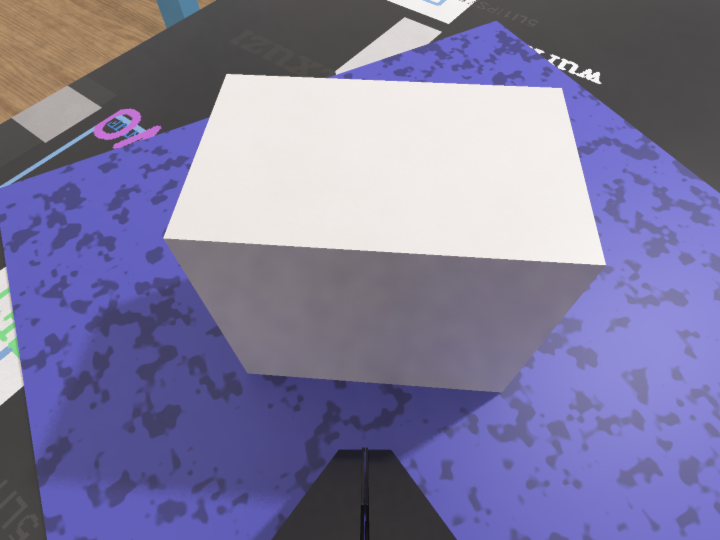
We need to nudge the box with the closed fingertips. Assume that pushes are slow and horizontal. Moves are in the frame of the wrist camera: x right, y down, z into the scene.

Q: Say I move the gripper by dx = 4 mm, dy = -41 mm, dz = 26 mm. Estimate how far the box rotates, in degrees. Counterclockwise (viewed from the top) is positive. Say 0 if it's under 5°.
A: 0

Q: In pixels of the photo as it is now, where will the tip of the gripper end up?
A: [376, 306]
